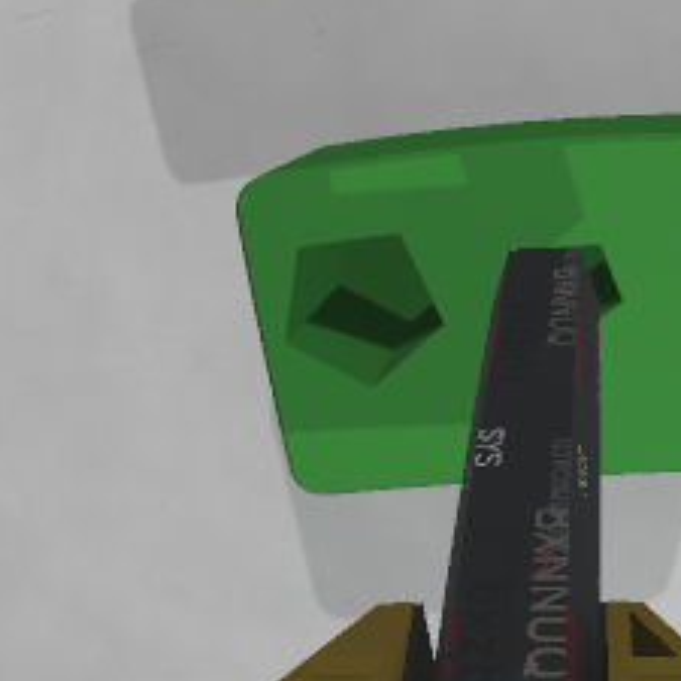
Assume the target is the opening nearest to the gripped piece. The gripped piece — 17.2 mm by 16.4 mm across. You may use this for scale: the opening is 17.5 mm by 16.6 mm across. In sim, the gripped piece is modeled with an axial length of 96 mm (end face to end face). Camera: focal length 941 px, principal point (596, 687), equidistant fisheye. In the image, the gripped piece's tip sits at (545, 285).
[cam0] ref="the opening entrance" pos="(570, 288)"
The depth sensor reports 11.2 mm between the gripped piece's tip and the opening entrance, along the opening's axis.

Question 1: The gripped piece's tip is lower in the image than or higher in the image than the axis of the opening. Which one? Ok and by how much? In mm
Higher, 3.5 mm
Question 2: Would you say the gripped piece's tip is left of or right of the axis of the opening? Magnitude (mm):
Left, 3.6 mm
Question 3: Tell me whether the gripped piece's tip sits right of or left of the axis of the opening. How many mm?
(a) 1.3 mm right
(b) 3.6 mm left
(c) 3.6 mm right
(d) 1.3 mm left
b
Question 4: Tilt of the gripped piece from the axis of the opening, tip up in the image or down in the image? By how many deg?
Up, 13 deg
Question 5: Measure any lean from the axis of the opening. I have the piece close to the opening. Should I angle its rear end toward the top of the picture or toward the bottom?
Top
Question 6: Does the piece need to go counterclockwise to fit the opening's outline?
Yes
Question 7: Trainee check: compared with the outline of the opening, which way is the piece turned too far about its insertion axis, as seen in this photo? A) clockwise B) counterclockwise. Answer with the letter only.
A
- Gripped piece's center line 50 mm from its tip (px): (528, 480)
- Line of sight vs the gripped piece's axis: 28 deg
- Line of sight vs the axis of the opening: 15 deg
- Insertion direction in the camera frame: [0.00, -0.63, 0.78]
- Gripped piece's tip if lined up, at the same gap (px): (568, 305)
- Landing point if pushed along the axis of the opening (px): (548, 269)
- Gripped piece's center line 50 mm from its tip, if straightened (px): (525, 397)
